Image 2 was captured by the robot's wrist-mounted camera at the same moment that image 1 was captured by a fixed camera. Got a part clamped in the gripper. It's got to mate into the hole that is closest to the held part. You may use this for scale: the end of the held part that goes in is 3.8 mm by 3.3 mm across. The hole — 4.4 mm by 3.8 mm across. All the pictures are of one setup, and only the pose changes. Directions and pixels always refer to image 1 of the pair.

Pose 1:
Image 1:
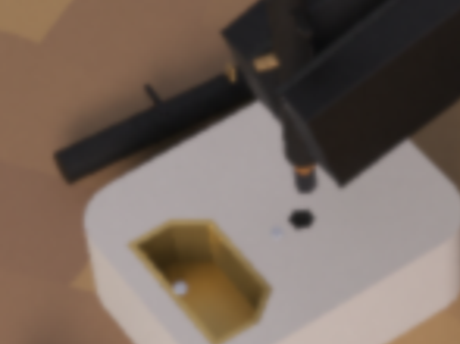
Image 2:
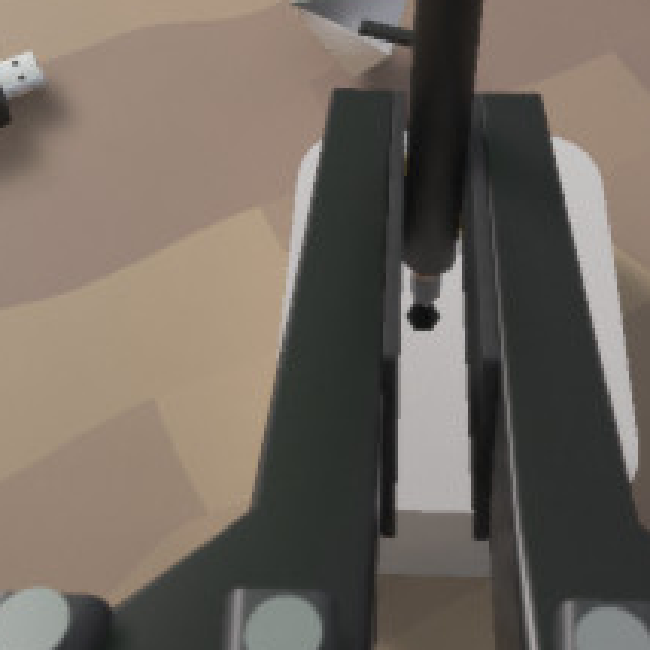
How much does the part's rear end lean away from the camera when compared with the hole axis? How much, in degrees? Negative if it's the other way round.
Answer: +1

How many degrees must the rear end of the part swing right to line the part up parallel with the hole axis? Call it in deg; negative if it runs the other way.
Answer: +1

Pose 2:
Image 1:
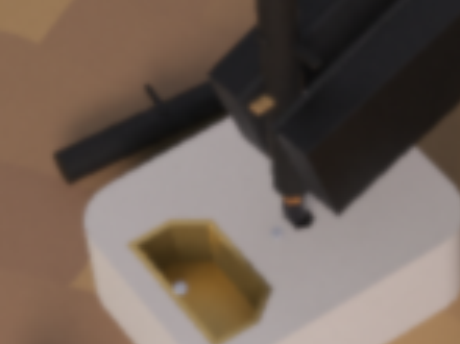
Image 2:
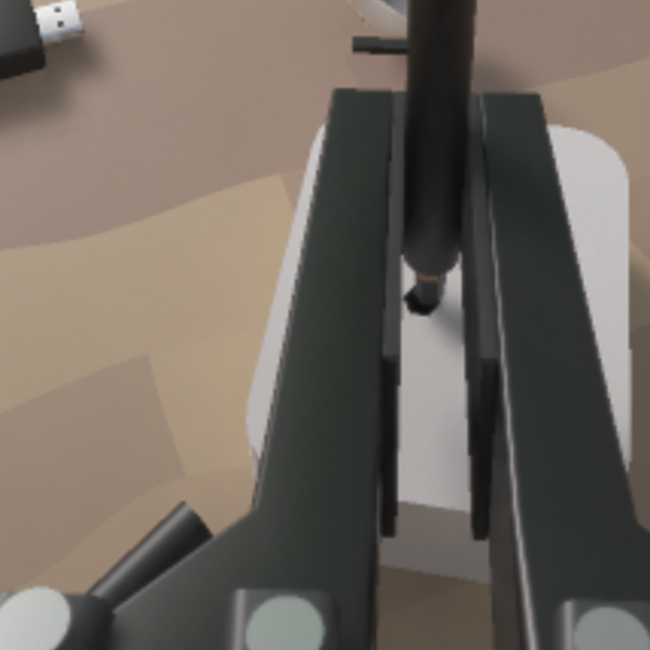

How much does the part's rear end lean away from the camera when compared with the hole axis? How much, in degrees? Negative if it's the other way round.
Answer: 0

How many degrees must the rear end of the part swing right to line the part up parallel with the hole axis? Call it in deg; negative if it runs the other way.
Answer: 0

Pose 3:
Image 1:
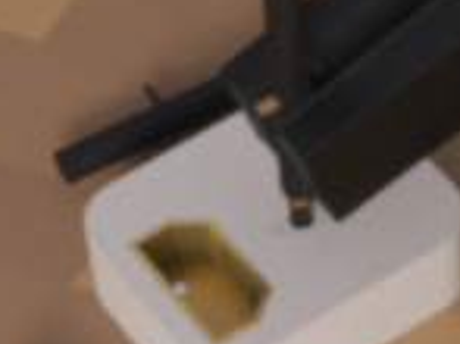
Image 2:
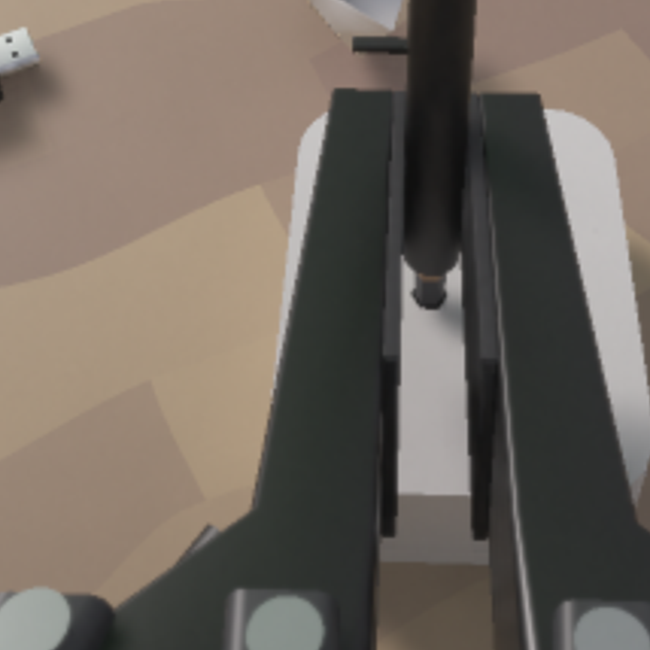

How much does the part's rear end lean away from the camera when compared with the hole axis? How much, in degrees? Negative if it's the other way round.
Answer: 0

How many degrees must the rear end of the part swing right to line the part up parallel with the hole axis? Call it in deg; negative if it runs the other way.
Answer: 0

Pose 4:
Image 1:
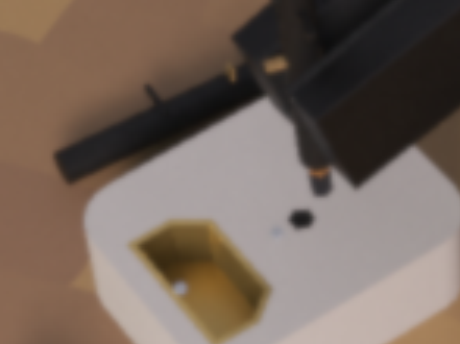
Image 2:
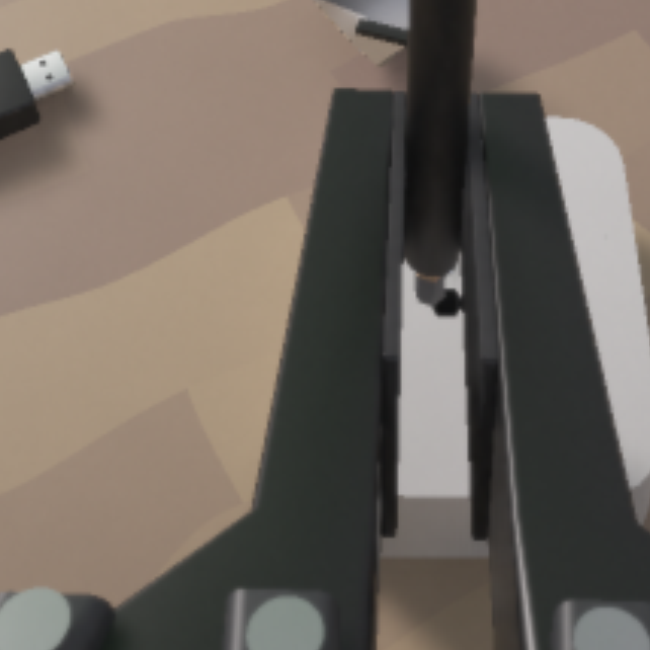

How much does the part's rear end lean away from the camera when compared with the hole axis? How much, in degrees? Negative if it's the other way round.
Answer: +2

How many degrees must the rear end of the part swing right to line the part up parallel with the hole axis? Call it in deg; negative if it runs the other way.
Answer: +3
